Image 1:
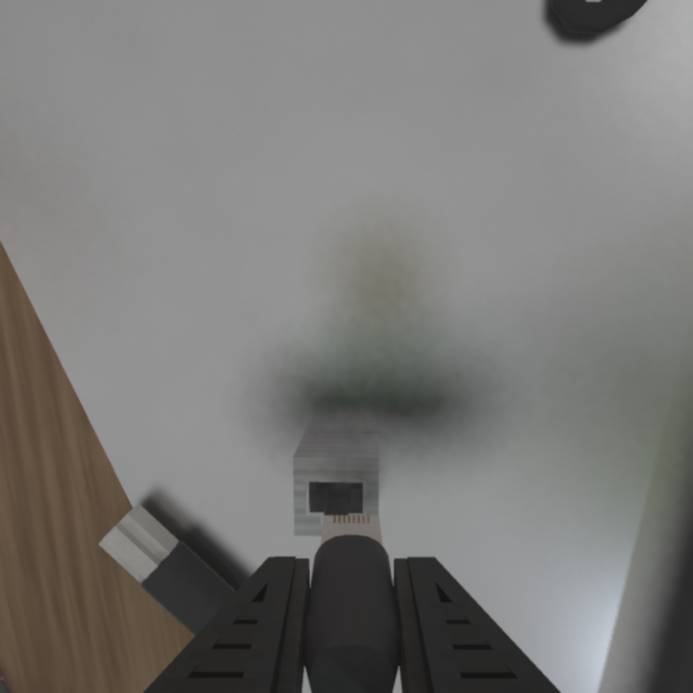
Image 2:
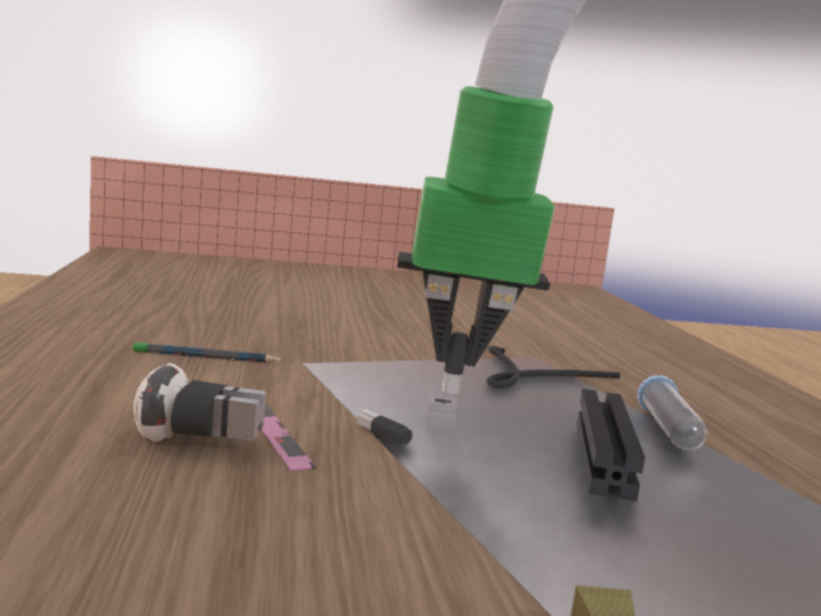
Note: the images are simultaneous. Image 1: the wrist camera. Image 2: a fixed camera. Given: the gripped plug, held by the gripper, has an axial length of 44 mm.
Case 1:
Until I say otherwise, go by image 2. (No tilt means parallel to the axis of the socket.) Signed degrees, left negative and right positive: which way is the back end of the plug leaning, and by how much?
+2.9°

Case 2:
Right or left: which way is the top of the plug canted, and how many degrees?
Right, 2.9 degrees

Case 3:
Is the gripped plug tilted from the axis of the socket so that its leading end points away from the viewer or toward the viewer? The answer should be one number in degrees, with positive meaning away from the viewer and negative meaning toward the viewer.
-0.3

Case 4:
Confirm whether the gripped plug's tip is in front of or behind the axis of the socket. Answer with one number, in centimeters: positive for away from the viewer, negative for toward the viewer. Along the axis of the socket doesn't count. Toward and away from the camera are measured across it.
-0.29
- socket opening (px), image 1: [335, 497]
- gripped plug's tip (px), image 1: [351, 529]
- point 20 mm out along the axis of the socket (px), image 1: [327, 538]
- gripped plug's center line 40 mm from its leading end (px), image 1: [351, 658]
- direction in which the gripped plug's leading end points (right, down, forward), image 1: [0.01, -0.12, 0.99]
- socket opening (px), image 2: [443, 400]
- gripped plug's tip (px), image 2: [450, 391]
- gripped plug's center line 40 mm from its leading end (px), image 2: [459, 339]
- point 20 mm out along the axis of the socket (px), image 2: [446, 375]
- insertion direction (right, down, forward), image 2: [-0.11, 0.97, 0.21]
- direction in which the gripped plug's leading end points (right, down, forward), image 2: [-0.16, 0.97, 0.21]
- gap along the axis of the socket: 0.89 cm
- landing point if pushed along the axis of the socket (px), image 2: [448, 402]
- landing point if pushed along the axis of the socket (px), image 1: [353, 512]

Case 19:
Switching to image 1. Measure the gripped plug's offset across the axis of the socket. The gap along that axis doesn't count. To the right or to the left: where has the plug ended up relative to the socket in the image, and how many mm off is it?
To the right, 4.4 mm

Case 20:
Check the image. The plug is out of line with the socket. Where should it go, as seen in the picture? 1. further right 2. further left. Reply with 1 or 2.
2
